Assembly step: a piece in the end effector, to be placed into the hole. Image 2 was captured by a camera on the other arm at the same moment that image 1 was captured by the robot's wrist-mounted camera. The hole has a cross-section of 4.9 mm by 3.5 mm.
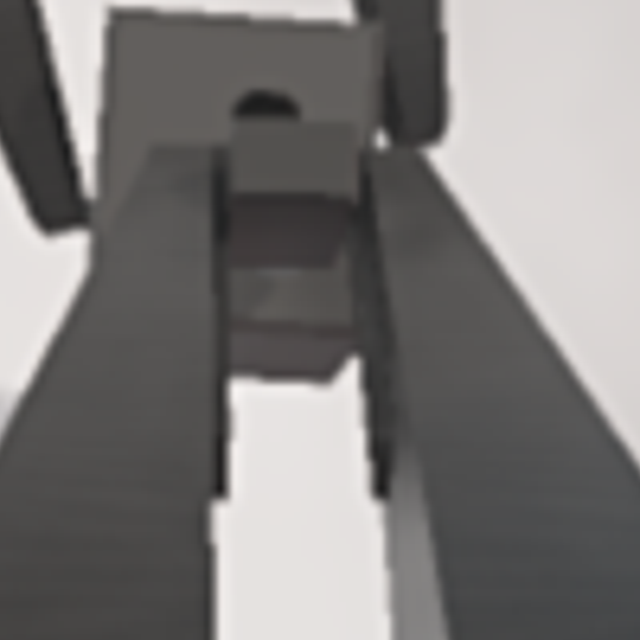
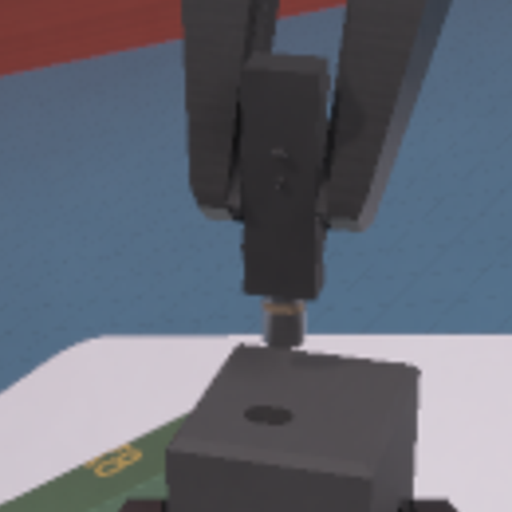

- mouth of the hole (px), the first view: (266, 115)
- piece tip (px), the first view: (278, 251)
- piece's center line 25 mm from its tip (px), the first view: (292, 170)
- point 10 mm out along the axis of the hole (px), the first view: (272, 87)
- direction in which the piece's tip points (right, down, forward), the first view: [-0.03, 0.22, 0.98]
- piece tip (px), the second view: (283, 341)
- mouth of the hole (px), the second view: (268, 415)
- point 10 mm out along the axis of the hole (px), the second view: (268, 320)
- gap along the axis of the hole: 0.30 cm
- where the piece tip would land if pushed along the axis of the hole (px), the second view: (283, 368)
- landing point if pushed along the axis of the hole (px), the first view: (276, 257)

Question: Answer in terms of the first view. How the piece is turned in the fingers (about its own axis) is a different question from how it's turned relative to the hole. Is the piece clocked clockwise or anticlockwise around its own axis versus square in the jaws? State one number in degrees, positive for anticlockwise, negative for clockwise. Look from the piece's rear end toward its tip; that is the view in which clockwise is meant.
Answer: 0

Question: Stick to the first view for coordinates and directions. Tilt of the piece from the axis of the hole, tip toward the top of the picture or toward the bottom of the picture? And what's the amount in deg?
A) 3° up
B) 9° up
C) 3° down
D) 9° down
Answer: C

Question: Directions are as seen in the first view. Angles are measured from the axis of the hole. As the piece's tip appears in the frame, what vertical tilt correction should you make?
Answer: Tip tilted up

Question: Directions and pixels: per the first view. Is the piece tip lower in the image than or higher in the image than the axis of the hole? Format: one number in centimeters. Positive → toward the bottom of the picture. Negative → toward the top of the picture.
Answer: 1.01

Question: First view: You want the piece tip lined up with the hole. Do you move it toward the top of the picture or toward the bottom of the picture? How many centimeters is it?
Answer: up, 1.01 cm

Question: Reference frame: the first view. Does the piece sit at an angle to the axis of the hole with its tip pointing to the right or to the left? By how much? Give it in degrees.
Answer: right, 1°

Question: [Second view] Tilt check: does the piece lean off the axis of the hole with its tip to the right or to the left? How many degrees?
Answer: 0°
